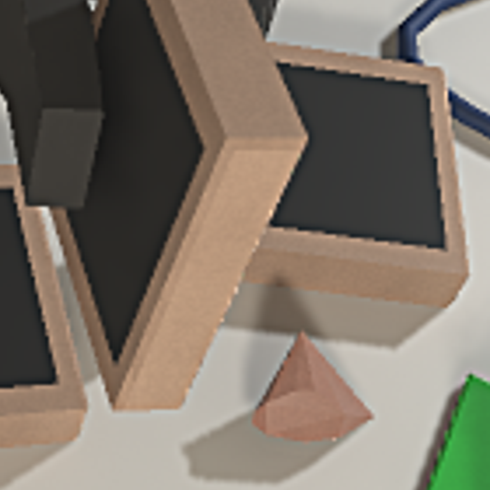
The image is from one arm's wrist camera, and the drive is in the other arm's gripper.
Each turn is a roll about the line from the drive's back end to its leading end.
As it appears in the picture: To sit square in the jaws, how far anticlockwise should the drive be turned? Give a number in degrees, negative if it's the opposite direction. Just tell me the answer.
+5
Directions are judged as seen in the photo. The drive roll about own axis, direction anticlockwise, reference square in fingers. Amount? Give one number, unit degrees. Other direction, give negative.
-5
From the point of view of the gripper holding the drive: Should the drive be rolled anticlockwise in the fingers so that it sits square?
no
